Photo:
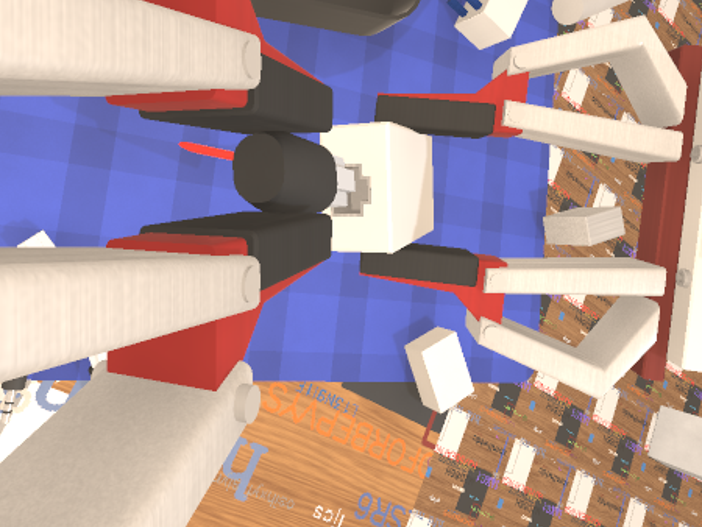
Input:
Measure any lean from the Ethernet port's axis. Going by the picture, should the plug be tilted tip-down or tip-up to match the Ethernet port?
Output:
tip-up

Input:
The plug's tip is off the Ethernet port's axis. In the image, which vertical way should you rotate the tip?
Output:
Up

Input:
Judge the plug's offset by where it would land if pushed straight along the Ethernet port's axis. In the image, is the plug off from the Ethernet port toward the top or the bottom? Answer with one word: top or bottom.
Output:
top

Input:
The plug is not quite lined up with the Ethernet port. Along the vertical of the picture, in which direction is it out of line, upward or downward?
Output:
Upward

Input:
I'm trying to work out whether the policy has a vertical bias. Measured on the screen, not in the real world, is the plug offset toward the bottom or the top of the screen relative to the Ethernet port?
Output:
Top

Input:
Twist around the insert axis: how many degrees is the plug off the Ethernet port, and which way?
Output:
4°, counterclockwise

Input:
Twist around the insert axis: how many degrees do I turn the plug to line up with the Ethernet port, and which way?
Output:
4°, clockwise

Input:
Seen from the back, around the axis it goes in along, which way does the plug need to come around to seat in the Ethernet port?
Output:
Clockwise
